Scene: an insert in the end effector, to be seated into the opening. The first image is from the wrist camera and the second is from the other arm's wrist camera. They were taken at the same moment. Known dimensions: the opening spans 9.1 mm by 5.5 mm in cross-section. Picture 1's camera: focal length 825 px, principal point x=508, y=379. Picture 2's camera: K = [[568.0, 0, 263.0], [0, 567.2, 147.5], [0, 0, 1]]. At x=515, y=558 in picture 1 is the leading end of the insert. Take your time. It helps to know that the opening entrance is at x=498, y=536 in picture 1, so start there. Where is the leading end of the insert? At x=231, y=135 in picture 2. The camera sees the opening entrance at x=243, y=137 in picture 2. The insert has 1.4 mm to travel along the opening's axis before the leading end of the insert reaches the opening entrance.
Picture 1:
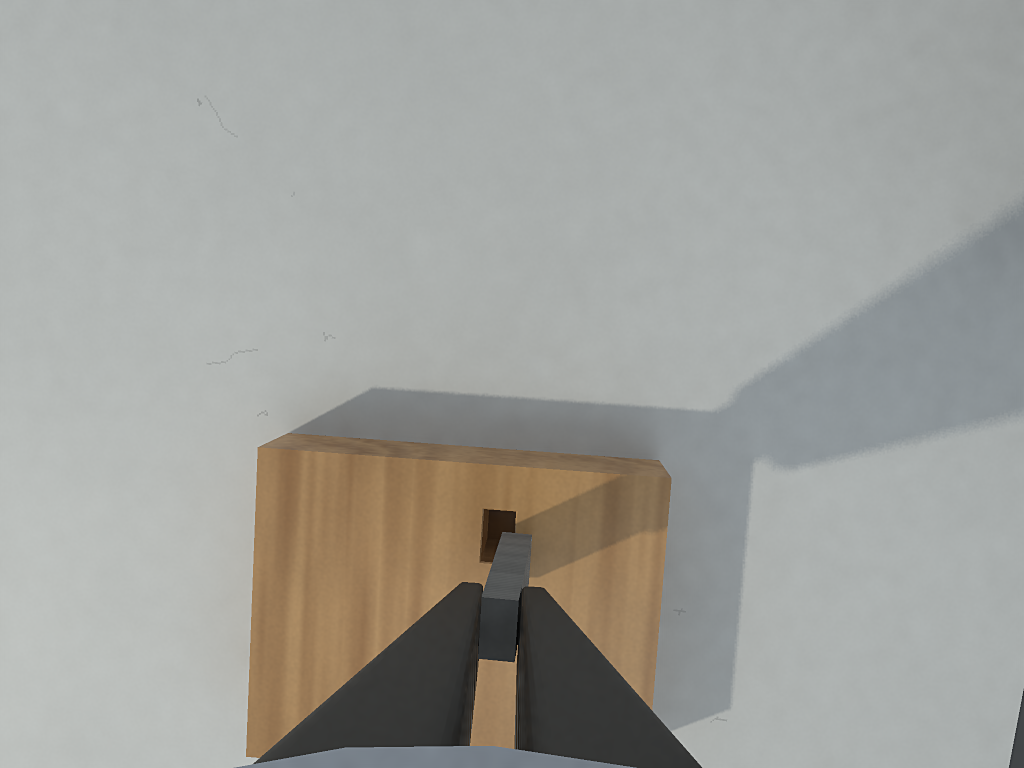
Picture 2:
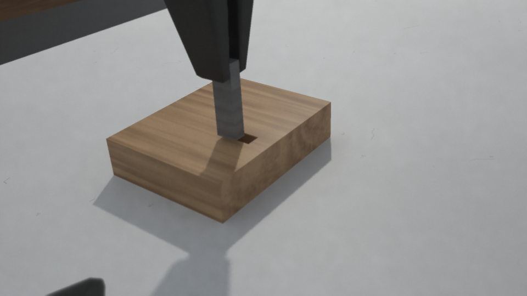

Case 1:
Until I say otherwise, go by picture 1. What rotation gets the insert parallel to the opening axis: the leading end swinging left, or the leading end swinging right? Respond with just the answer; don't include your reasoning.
left

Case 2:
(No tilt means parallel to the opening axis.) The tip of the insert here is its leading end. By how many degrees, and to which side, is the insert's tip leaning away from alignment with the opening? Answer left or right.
2 degrees, right

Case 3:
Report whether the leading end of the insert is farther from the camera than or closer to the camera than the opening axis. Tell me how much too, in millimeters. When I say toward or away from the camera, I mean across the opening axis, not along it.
farther, 3 mm

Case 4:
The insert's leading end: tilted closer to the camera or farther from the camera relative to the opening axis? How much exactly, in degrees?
closer, 2°

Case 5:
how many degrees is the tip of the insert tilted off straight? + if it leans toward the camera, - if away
+2°
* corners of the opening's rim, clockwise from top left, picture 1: x=483, y=509, x=516, y=511, x=512, y=564, x=480, y=561
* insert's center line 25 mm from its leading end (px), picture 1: x=500, y=618
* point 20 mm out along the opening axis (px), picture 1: x=489, y=574
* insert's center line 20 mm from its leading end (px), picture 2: x=226, y=84
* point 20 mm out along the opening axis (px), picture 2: x=239, y=87
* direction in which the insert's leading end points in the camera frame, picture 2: [0.05, 0.88, 0.47]
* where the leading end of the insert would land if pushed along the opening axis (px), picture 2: x=231, y=138
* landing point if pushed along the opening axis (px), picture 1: x=516, y=555

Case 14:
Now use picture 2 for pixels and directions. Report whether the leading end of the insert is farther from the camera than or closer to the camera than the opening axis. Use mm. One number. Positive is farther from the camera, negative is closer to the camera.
0
